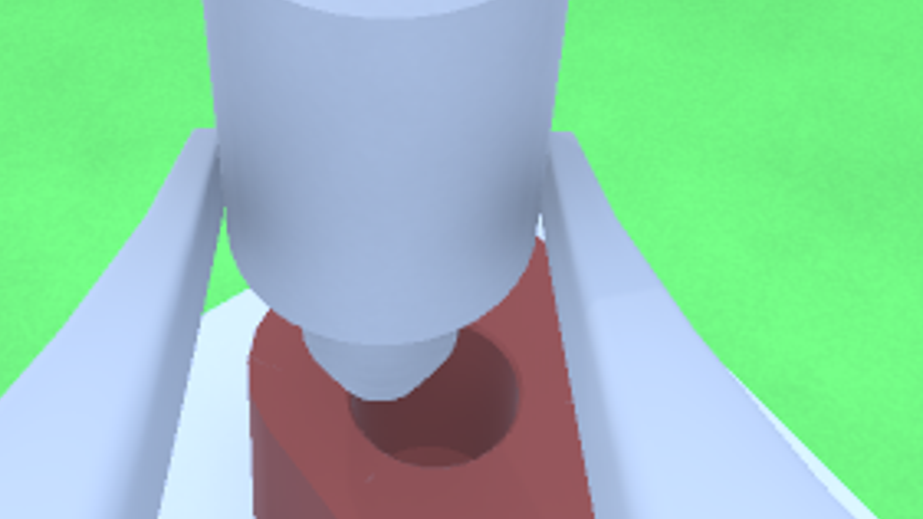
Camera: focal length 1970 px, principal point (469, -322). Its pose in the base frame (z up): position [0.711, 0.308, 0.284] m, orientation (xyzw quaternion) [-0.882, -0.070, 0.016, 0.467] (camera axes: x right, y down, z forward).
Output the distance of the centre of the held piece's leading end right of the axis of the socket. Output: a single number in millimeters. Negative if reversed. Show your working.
Tip at (380, 361), socket at (434, 389)
Gap along the axis ≈ 2.2 mm
Pushed straight in, it lands at (379, 380)
Its miss has a component of 55.4 px left
Scale that way ≈ 13.31 px/mm
Offset = 55.4 / 13.31 = 4.2 mm
Final answer: -4.2
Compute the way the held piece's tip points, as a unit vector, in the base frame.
[0.00, 0.00, -1.00]
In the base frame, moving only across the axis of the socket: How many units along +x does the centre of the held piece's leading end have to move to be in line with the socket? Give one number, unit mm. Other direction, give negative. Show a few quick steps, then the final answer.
Move right ≈ 4.2 mm, along [0.99, 0.14, 0.00]
Move farther from the camera ≈ -0.7 mm, along [-0.14, 0.99, 0.00]
x: 4.2 × 0.99 + -0.7 × -0.14 = 4.3 mm
Final answer: 4.3
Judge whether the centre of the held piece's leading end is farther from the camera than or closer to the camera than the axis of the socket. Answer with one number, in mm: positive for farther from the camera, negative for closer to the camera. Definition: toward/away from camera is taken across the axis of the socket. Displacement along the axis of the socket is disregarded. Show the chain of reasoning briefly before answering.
Tip at (380, 361), socket at (434, 389)
Gap along the axis ≈ 2.2 mm
Pushed straight in, it lands at (379, 380)
Its miss has a component of 7.6 px farther from the camera
Scale that way ≈ 11.46 px/mm
Offset = 7.6 / 11.46 = 0.7 mm
Final answer: 0.7
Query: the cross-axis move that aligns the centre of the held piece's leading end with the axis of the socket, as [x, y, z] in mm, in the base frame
[4.2, -0.1, 0.0]
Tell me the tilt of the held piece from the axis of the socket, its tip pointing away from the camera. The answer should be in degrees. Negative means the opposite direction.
0
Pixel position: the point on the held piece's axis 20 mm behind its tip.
(383, 179)
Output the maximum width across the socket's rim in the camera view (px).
168
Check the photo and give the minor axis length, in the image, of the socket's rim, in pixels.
144
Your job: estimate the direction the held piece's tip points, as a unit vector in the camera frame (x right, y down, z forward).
[-0.04, 0.82, 0.56]
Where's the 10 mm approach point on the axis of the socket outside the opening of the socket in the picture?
(438, 302)
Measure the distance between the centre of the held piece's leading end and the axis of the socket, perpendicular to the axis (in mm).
4.2
